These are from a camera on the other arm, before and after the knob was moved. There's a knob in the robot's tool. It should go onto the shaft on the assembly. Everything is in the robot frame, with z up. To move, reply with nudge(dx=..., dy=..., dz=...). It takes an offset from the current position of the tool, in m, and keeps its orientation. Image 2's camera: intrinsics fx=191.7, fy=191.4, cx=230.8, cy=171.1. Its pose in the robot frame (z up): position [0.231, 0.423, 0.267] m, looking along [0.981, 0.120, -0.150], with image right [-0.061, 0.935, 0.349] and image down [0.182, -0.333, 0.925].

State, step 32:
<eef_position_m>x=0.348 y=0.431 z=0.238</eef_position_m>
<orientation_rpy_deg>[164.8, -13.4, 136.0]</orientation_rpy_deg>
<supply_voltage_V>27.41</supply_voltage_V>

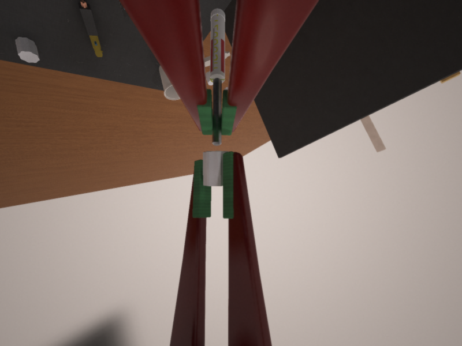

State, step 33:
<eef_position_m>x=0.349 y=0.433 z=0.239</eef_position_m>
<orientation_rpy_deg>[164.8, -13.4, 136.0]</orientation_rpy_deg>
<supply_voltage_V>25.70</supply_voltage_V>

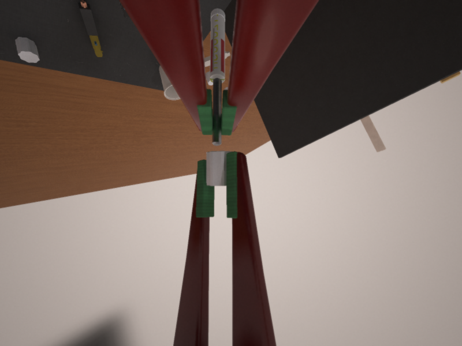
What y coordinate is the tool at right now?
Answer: 0.433

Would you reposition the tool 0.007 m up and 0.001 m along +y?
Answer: nudge(dx=0.000, dy=0.001, dz=0.007)

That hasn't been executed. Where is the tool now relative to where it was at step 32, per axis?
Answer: x=0.001 y=0.002 z=0.001

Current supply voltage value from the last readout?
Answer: 25.70 V
